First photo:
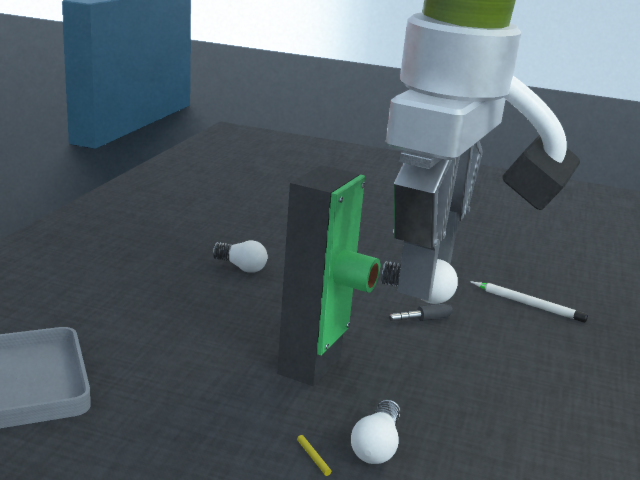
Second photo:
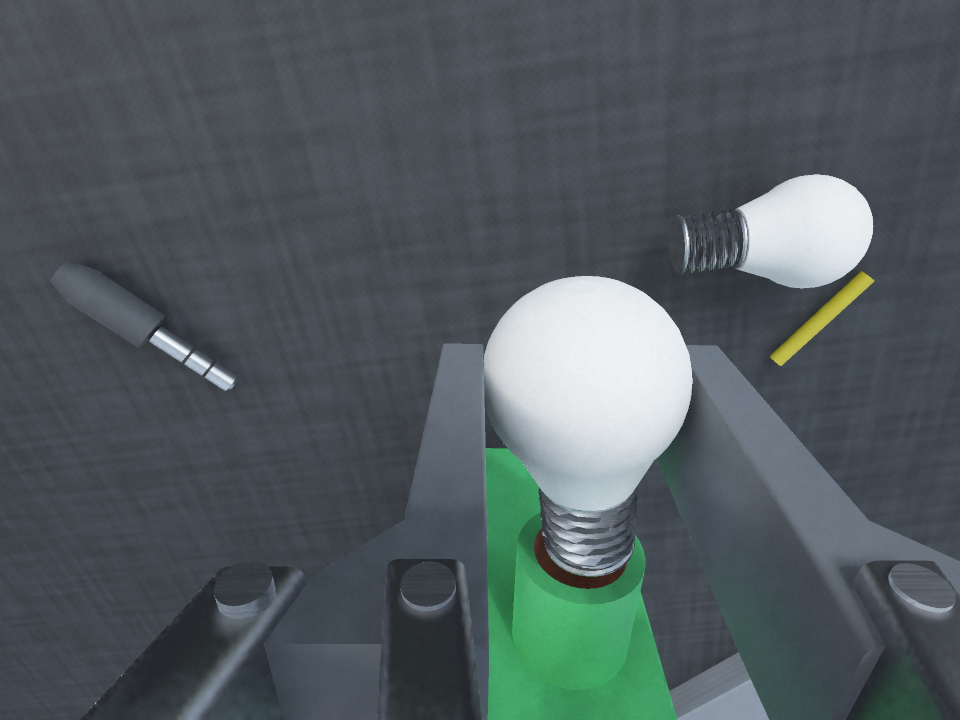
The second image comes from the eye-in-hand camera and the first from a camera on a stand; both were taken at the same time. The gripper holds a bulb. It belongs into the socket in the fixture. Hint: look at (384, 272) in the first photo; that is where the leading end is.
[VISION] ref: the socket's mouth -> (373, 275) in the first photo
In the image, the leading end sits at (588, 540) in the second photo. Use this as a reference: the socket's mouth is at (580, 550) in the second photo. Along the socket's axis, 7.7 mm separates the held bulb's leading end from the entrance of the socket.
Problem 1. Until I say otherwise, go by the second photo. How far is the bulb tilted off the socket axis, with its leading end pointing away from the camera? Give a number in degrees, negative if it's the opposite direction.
4
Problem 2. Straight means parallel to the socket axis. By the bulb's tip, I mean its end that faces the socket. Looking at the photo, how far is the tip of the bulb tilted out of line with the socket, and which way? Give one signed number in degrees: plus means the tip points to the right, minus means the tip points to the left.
7°
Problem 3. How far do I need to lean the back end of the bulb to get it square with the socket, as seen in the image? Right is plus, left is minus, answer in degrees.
7°
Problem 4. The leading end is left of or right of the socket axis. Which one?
Right
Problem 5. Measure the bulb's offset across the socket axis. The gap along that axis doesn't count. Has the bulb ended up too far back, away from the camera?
No
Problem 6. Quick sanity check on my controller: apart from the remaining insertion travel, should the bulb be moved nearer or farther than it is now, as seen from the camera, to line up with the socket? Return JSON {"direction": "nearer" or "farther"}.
{"direction": "farther"}
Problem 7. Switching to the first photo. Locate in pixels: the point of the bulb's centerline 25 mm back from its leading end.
(418, 278)
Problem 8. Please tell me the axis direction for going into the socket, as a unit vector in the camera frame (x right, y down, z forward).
[-0.89, -0.24, 0.38]
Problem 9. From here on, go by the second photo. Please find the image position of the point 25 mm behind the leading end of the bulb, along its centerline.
(585, 436)
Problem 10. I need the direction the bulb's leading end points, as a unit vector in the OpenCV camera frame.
[0.12, 0.84, 0.53]
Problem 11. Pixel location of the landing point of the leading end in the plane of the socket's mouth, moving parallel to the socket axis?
(584, 569)
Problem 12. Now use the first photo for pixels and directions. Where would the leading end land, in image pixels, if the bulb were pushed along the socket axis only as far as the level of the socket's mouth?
(374, 269)
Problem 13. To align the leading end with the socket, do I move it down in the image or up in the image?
Down
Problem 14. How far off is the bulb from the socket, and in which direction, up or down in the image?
4 mm up
